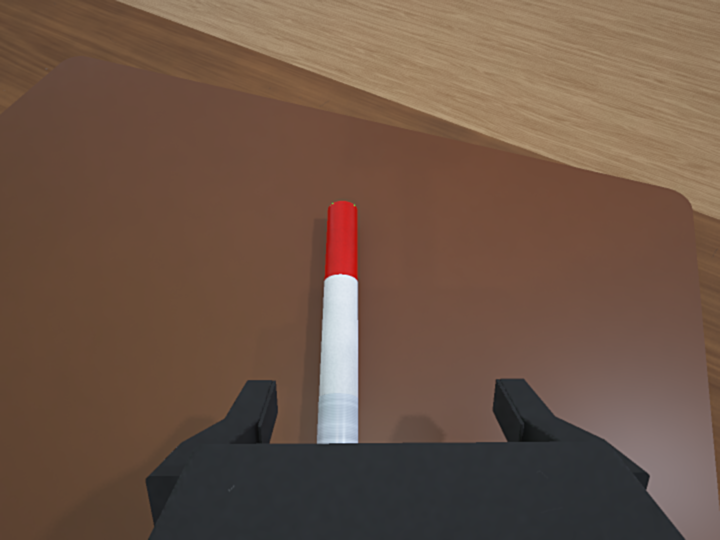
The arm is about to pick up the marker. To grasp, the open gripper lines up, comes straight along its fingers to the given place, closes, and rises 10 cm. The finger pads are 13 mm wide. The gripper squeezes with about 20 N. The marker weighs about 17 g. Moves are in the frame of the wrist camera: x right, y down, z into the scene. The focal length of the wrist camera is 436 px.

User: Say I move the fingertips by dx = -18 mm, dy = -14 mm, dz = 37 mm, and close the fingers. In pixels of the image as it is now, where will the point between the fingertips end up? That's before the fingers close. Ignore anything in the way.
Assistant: [339, 338]

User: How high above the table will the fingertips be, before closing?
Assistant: 12 mm

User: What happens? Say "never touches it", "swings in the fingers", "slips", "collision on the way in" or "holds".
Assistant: holds

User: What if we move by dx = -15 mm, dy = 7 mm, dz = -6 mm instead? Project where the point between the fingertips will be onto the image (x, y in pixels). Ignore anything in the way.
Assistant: [341, 420]

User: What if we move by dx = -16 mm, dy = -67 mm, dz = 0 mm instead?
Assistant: [341, 203]
